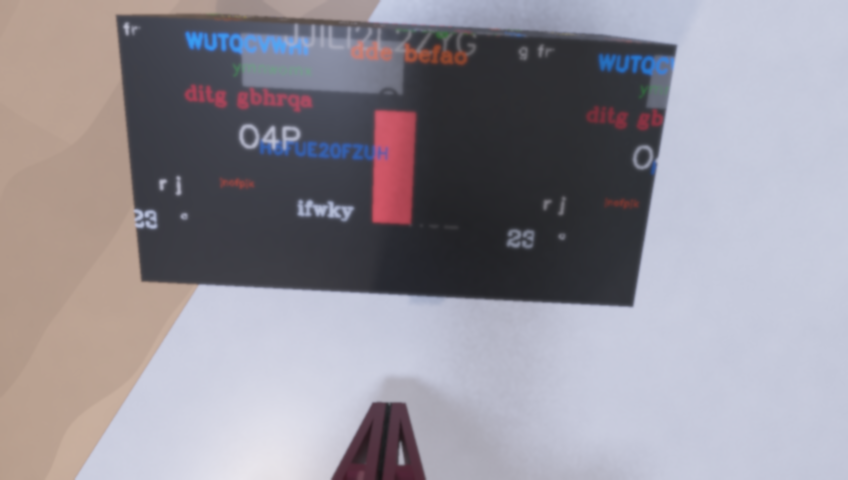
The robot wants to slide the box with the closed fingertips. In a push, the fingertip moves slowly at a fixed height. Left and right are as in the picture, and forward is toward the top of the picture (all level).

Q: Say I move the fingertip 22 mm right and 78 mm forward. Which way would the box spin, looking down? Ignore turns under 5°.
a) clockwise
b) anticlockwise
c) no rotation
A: b
